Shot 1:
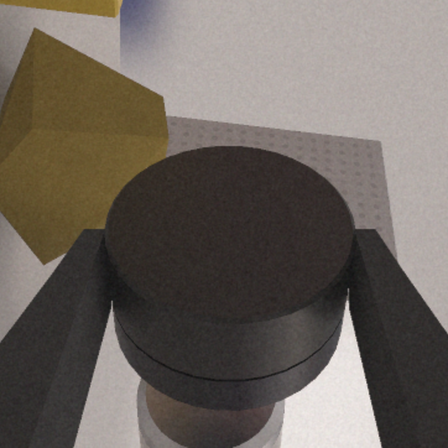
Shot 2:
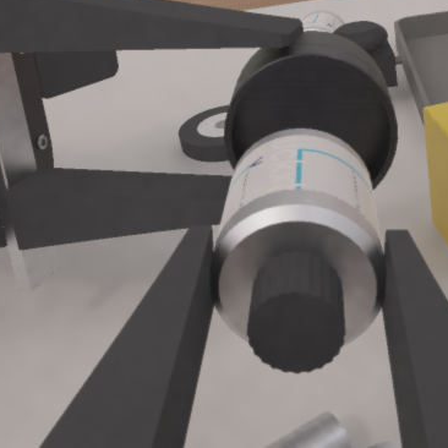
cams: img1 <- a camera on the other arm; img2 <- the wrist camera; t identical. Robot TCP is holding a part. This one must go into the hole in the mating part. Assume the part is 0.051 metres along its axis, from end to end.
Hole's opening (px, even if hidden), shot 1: [228, 309]
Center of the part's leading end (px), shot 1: [211, 389]
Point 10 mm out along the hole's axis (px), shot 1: [227, 341]
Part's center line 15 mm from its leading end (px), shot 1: [210, 429]
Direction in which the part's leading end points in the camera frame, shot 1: [0.03, -0.81, -0.58]
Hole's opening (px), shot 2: [310, 138]
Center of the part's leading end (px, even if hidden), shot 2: [301, 190]
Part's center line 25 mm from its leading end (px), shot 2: [299, 248]
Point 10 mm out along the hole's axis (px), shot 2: [310, 153]
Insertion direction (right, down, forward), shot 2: [0.02, -0.36, 0.93]
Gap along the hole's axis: 22.8 mm
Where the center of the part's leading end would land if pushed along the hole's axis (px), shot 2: [302, 150]
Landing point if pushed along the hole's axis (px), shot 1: [211, 319]
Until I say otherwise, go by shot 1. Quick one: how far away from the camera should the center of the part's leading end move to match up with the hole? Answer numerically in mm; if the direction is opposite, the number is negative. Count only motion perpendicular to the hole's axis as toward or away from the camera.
2.4
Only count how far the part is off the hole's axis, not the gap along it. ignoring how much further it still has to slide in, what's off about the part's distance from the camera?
it's too close
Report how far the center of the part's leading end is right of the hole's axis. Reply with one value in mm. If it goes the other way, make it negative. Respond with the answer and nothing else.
-3.2
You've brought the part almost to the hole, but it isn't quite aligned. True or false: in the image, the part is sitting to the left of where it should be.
True
